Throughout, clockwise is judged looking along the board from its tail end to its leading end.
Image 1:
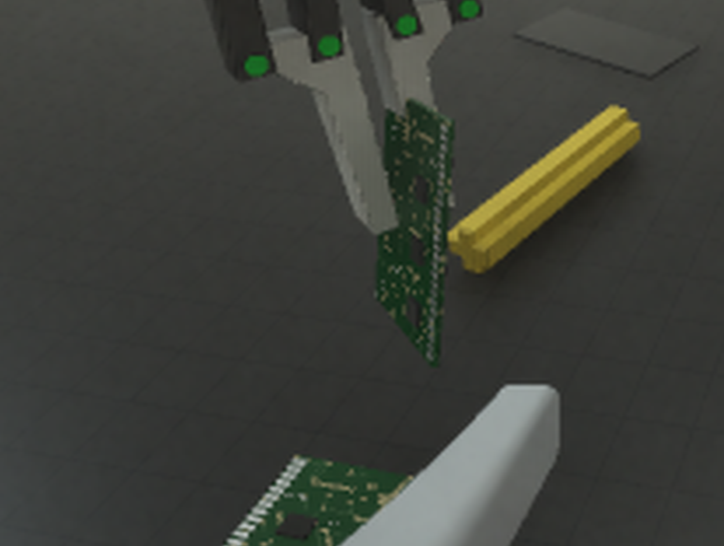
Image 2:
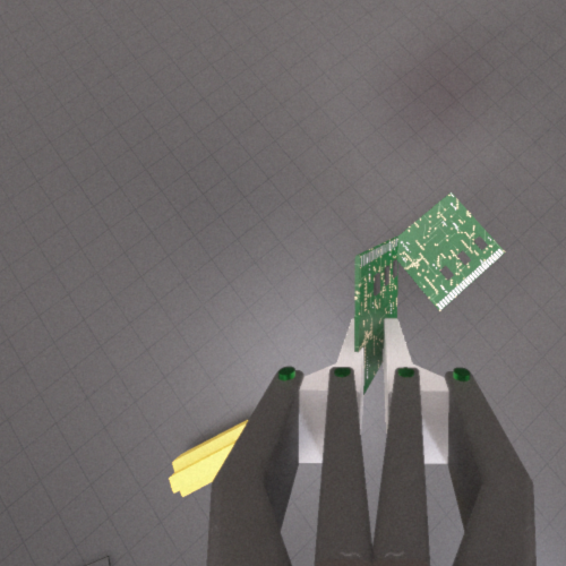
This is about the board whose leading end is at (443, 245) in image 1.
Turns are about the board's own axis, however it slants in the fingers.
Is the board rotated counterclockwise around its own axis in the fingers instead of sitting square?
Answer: Yes
